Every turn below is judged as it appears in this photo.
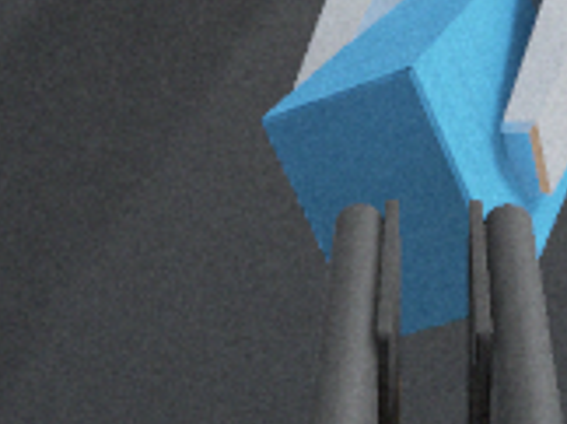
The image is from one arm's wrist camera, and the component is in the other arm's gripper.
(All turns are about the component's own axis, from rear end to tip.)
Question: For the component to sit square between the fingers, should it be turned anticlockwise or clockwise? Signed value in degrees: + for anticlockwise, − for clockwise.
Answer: -17
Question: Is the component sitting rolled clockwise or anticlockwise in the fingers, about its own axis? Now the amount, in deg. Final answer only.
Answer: anticlockwise, 17°
